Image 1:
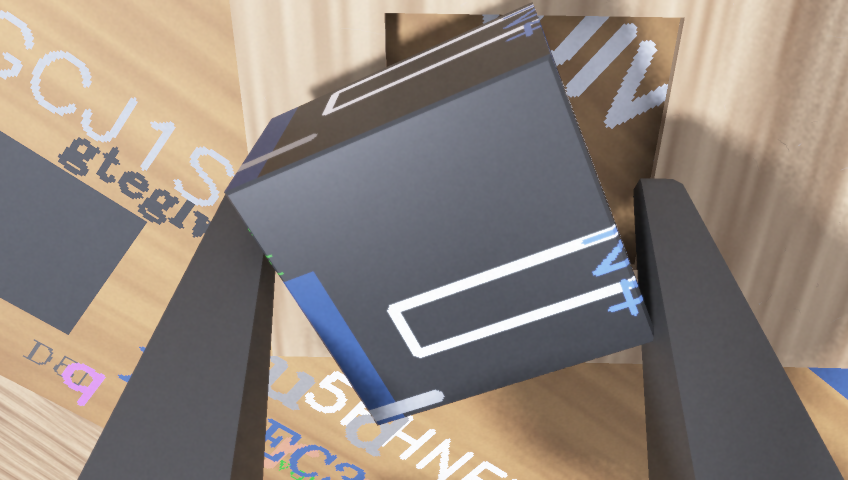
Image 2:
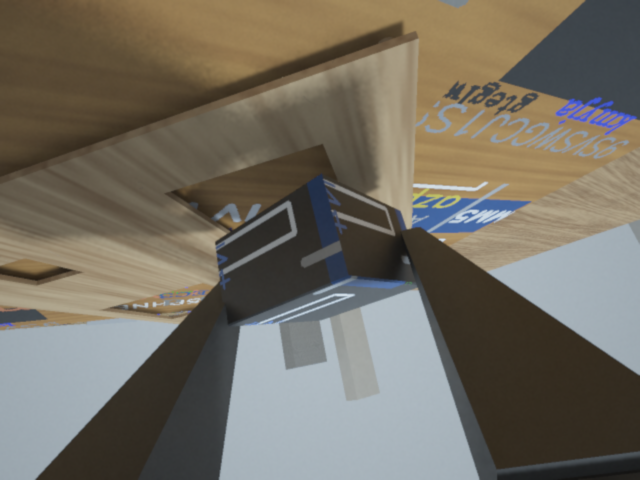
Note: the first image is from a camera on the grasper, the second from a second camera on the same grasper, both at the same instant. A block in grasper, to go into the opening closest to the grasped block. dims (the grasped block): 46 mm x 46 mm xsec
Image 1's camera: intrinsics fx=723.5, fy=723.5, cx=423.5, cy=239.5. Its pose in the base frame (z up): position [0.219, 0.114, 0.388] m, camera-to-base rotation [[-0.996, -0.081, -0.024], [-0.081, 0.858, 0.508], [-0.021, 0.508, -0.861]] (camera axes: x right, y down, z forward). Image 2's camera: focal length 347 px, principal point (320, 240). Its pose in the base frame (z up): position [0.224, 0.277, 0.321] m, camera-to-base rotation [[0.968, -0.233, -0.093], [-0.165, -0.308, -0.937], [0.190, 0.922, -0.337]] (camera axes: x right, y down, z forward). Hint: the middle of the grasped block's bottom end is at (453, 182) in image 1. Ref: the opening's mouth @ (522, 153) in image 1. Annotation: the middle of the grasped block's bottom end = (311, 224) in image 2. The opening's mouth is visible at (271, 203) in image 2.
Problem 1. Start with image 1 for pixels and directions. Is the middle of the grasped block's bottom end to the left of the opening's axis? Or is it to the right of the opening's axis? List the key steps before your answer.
Leading end at (453, 182), opening at (522, 153)
Gap along the axis ≈ 12.2 mm
Pushed straight in, it lands at (452, 153)
Its miss has a component of 69.1 px to the left
Scale that way ≈ 5.37 px/mm
Offset = 69.1 / 5.37 = 12.9 mm
=> left

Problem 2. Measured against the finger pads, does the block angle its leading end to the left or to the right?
right

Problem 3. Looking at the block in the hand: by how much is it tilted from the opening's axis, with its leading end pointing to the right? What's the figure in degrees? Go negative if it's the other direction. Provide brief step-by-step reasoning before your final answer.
Leading end at (453, 182)
20 mm back along its center line: (451, 240)
If it were straight, that would be at (455, 241)
The difference has a component of 4.2 px to the left
At about 6.7 px/mm, that's 4.2 / 6.7 = 0.6 mm
Its tail end leans asin(0.6 / 20) = 2° that way, so its leading end points to the right
=> 2

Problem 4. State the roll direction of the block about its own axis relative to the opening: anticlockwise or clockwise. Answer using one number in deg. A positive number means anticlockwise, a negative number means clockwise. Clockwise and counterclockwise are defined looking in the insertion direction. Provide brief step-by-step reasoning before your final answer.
Across its leading end, its midline runs from (339, 226) to (578, 133)
Matched to the opening, that would run from (324, 178) to (584, 186)
So it's rolled about 25° anticlockwise
=> 25

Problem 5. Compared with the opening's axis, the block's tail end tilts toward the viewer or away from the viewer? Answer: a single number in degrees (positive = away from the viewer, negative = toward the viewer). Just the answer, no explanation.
0

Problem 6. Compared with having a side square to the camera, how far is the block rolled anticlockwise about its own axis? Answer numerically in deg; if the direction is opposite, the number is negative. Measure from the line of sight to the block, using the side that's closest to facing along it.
26

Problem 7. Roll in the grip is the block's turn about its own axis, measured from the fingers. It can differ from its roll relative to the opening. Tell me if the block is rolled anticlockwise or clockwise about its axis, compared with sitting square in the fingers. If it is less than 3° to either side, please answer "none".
anticlockwise
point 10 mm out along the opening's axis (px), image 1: (527, 176)
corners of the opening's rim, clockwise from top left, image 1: (384, 12), (684, 17), (636, 270), (388, 265)
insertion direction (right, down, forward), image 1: [0.02, -0.51, 0.86]
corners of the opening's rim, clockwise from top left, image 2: (163, 193), (322, 143), (350, 210), (238, 241)
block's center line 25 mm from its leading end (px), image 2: (328, 295)
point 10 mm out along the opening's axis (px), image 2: (275, 228)
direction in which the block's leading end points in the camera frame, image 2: [-0.22, -0.91, 0.34]
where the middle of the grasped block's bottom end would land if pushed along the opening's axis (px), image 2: (305, 192)
